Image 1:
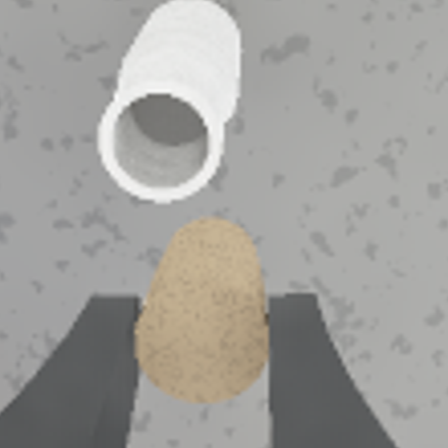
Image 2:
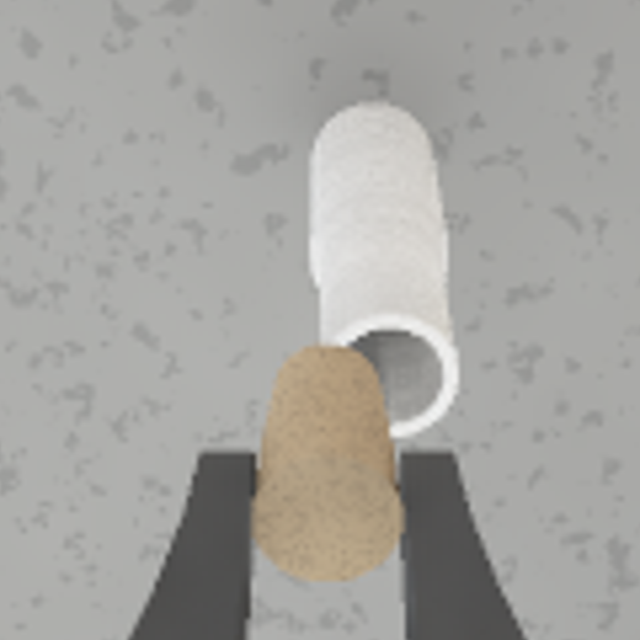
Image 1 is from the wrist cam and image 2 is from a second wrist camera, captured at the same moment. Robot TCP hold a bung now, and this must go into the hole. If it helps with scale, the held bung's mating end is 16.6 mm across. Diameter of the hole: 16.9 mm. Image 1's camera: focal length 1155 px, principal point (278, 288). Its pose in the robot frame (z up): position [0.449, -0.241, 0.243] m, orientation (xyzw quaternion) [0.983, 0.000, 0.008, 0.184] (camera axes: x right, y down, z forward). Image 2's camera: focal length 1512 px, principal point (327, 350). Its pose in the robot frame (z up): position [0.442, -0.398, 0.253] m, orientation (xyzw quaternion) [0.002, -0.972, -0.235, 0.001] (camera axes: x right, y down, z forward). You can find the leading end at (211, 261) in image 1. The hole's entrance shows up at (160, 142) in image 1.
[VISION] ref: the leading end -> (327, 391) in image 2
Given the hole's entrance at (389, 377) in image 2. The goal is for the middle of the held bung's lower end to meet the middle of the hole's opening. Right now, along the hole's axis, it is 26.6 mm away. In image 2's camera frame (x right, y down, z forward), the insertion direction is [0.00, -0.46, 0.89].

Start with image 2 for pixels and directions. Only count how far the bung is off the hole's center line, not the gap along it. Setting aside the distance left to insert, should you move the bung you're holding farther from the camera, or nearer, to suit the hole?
Farther
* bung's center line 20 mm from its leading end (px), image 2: (327, 470)
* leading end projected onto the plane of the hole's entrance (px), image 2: (327, 305)
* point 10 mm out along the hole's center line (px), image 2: (391, 409)
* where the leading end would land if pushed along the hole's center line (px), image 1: (217, 209)

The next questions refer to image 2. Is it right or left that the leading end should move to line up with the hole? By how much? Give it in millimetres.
9 mm right

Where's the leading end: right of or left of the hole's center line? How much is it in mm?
9 mm left
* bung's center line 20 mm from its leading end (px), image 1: (206, 310)
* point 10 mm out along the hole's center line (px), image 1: (155, 157)

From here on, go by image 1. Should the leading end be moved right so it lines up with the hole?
no

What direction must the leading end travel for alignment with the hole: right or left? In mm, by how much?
12 mm left
